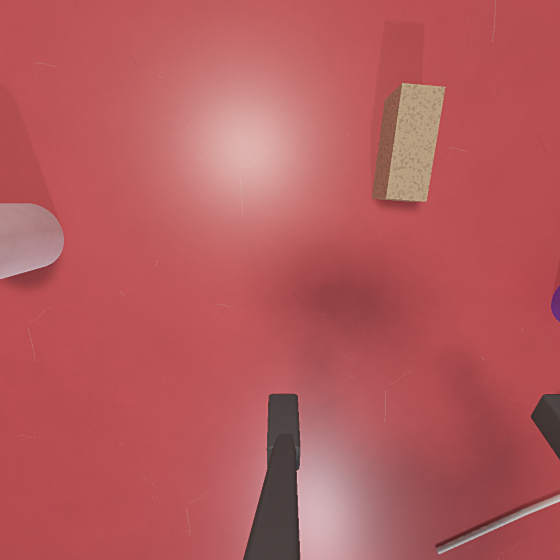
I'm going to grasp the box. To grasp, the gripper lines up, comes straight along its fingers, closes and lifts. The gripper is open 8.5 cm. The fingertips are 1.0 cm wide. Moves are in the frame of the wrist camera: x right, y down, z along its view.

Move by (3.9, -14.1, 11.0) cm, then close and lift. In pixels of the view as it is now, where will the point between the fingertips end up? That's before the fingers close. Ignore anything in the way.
(412, 135)

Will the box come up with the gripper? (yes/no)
yes

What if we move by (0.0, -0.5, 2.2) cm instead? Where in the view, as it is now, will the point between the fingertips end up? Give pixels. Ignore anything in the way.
(396, 375)

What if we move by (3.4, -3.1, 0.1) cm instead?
(508, 317)

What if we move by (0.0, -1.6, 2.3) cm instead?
(395, 348)

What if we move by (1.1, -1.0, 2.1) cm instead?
(424, 363)

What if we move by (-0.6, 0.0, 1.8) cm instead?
(384, 390)

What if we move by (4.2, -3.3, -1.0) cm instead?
(555, 314)

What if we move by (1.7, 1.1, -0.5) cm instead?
(471, 441)
